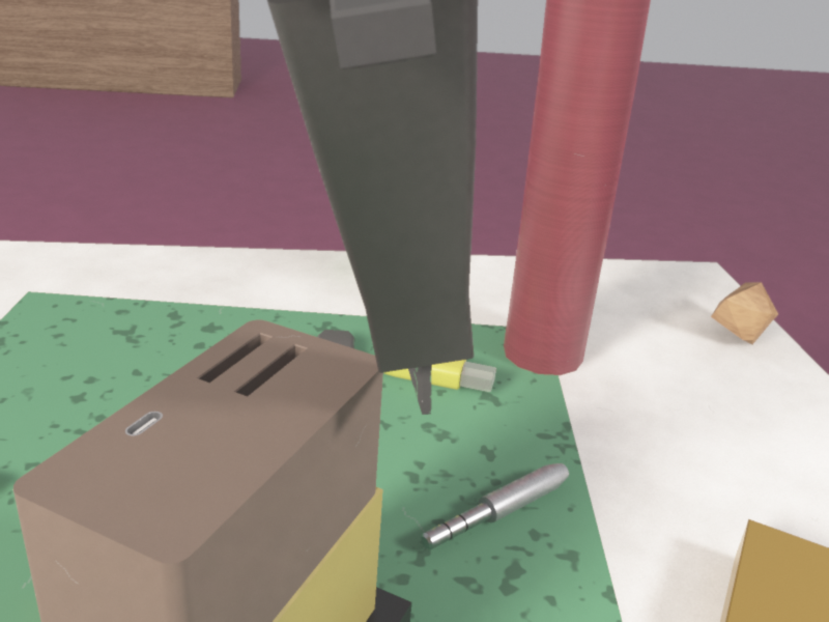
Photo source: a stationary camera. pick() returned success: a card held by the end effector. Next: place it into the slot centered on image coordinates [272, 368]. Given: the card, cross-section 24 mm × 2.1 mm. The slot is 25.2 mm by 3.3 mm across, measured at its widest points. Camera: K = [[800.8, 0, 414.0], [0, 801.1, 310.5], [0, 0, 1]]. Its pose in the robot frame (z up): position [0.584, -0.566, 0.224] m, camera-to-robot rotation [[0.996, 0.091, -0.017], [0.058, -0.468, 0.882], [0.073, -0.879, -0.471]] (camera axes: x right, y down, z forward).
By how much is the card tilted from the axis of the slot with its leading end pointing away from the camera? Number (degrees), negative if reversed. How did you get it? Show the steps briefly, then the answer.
Leading end at x=417, y=386
10 mm back along its center line: x=417, y=349
If it were straight, that would be at x=420, y=350
The difference has a component of 0.9 px farther from the camera
At about 2.28 px/mm, that's 0.9 / 2.28 = 0.4 mm
Its rear end leans asin(0.4 / 10) = 2° that way, so its leading end points closer to the camera
=> -2

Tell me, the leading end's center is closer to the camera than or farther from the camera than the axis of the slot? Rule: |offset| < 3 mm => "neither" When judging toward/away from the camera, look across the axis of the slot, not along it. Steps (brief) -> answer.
Leading end at x=417, y=386, slot at x=272, y=368
Gap along the axis ≈ 3.6 mm
Pushed straight in, it lands at x=416, y=399
Its miss has a component of 26.5 px closer to the camera
Scale that way ≈ 2.31 px/mm
Offset = 26.5 / 2.31 = 11.5 mm
=> Closer

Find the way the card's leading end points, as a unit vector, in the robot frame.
[0.07, -0.03, -1.00]

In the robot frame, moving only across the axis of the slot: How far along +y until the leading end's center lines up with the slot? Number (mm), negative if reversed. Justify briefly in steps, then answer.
Move right ≈ -34.8 mm, along [0.99, 0.12, 0.00]
Move farther from the camera ≈ 11.5 mm, along [-0.12, 0.99, 0.00]
y: -34.8 × 0.12 + 11.5 × 0.99 = 7.2 mm
=> 7.2

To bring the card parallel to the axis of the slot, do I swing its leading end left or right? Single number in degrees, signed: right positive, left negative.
-4

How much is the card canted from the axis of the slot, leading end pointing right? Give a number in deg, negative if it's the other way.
4

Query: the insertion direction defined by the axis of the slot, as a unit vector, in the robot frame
[0.00, 0.00, -1.00]

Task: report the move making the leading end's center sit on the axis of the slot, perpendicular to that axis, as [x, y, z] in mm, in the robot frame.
[-35.9, 7.4, 0.0]

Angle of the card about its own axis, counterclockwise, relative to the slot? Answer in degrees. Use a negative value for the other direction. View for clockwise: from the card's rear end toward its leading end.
35

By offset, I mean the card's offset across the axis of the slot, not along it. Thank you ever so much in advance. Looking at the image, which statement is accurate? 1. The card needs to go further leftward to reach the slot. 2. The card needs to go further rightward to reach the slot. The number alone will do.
1

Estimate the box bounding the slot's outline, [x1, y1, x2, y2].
[235, 344, 306, 395]

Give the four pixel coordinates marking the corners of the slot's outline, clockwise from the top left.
x=235, y=391, x=295, y=344, x=306, y=348, x=247, y=395

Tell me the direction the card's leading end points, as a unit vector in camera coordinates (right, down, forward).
[0.00, 0.90, 0.44]

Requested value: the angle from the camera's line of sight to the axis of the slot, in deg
57°

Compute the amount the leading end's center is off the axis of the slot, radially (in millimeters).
36.7 mm
